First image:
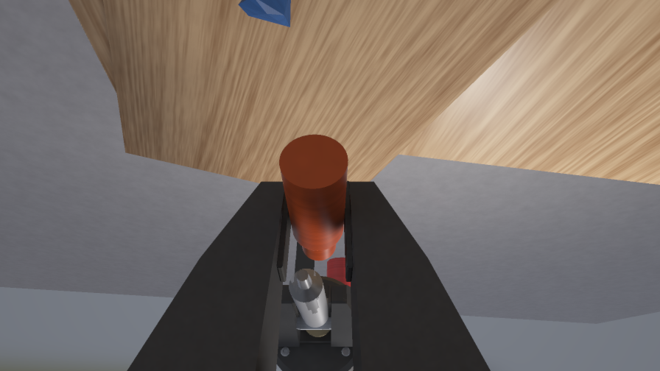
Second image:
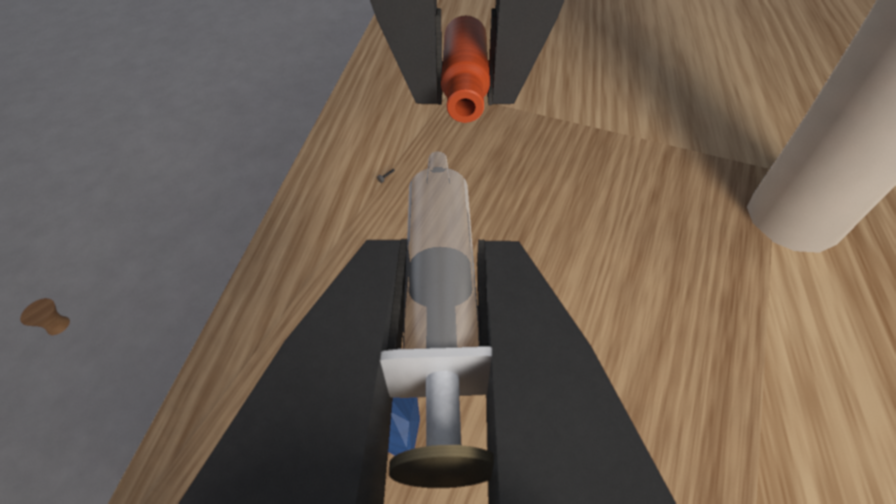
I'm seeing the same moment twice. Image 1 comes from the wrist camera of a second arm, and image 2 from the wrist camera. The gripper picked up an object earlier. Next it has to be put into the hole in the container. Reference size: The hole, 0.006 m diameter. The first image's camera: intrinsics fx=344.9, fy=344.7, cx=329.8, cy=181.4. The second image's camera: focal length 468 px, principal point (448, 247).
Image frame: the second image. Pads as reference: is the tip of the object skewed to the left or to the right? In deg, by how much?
3° left
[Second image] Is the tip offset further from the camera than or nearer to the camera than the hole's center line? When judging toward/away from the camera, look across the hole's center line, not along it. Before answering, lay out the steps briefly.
The second image: tip at (437, 158), hole at (465, 107)
The first image: tip at (302, 275), hole at (319, 245)
Let g be the gap along the axis, d the offset away from the second image's camera, and s the offset to the right in the second image
s ≈ -6.9 mm
In the second image it looks 12.2 mm out along the axis: 0.54 g + 0.84 d + 0.04 s = 12.2
In the first image it looks 10.6 mm out along the axis: 0.41 g - 0.91 d + 0.04 s = 10.6
Solving: g = 24.5 mm, d = -0.9 mm
=> nearer
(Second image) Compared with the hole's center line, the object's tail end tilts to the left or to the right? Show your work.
Tip at (437, 158)
50 mm back along its center line: (441, 335)
If it were straight, that would be at (426, 334)
The difference has a component of 14.7 px to the right
At about 5.57 px/mm, that's 14.7 / 5.57 = 2.6 mm
Its tail end leans asin(2.6 / 50) = 3° that way, so its tip points to the left
=> right
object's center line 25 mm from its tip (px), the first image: (309, 294)
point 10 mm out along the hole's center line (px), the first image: (319, 257)
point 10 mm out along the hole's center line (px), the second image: (465, 128)
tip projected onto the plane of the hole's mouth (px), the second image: (441, 104)
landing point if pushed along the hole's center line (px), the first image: (297, 248)
